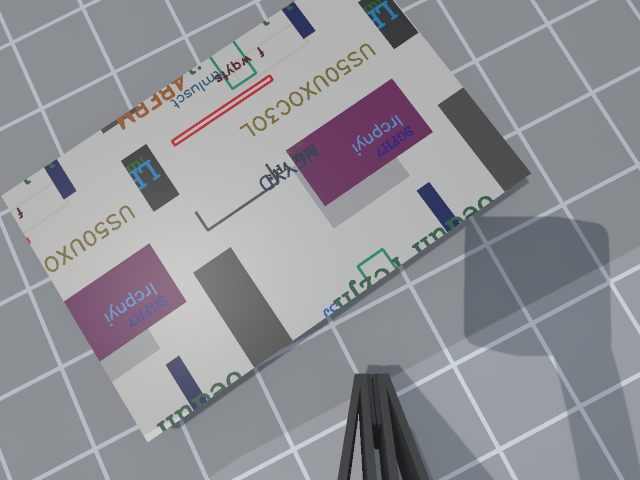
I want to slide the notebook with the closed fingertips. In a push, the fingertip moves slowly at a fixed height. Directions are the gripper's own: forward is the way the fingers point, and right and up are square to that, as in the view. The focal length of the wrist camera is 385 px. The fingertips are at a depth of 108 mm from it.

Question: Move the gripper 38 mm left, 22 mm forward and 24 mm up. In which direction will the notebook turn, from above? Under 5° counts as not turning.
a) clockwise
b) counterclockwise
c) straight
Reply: a

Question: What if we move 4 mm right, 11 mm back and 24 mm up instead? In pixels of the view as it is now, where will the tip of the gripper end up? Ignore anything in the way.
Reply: (399, 371)

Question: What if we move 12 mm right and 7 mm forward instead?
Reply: (408, 366)

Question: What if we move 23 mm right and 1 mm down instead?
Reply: (452, 389)

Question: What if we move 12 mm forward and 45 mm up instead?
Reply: (375, 230)

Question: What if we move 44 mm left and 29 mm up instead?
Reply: (192, 316)
